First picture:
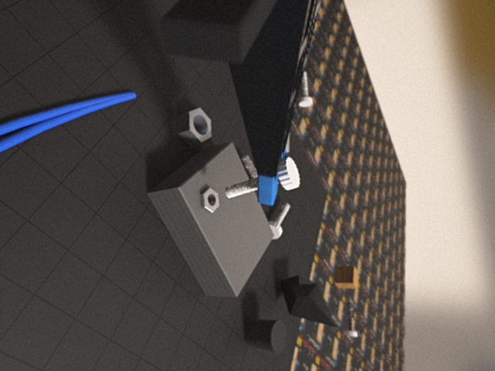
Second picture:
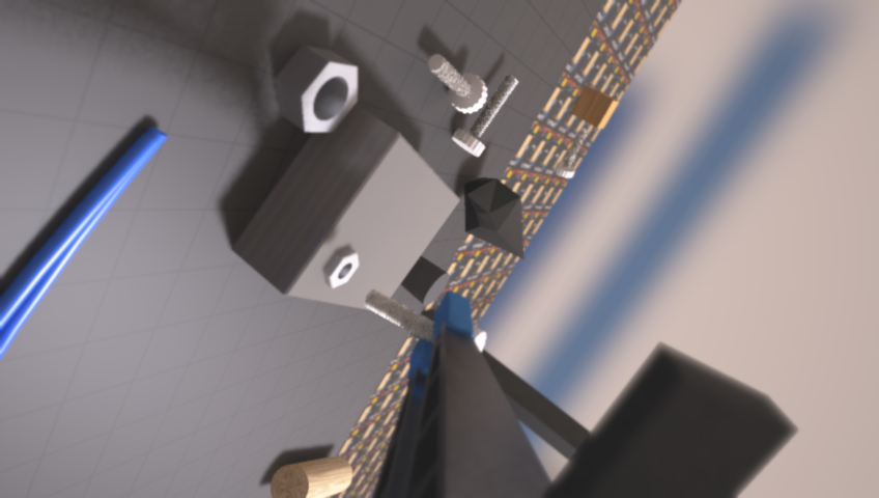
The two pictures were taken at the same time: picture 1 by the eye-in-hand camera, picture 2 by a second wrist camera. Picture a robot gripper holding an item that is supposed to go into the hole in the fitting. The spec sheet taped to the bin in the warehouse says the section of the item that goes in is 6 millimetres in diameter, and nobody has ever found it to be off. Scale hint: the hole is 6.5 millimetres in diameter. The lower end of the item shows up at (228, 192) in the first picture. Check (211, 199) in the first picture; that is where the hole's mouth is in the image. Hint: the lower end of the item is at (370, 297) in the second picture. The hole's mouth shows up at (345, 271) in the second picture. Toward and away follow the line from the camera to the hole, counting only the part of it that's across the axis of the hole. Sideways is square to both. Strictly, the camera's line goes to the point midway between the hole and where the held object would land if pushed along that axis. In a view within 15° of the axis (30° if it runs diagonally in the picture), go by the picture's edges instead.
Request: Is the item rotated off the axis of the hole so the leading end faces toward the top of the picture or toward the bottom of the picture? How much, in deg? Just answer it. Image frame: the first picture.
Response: down, 7 degrees

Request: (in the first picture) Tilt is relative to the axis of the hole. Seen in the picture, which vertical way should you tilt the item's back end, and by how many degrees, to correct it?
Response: Down, 7°

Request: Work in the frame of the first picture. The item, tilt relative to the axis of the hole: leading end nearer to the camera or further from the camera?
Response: nearer

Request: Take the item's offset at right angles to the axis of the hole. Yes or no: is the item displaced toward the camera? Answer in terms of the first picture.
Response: Yes
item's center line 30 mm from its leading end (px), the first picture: (281, 175)
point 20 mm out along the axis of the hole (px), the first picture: (242, 195)
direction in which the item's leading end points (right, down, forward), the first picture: [-0.85, 0.27, 0.45]
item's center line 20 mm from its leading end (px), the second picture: (425, 328)
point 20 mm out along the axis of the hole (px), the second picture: (392, 308)
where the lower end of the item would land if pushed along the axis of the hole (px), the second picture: (338, 272)
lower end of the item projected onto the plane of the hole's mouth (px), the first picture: (208, 195)

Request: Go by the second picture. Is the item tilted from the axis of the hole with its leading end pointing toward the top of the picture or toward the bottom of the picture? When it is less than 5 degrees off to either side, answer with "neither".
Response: down

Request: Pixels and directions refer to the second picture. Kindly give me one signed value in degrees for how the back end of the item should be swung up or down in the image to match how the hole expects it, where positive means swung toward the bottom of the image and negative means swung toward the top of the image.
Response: +9°

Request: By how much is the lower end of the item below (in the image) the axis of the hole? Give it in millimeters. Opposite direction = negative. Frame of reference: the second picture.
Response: 2

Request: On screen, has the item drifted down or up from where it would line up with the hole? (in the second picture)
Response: Down
